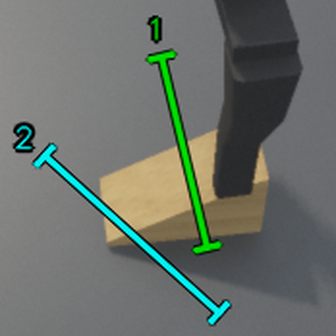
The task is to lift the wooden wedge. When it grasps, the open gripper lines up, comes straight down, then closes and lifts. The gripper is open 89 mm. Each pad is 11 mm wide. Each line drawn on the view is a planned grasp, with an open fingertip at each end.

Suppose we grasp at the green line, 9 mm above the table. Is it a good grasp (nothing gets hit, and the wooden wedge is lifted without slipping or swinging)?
Yes.
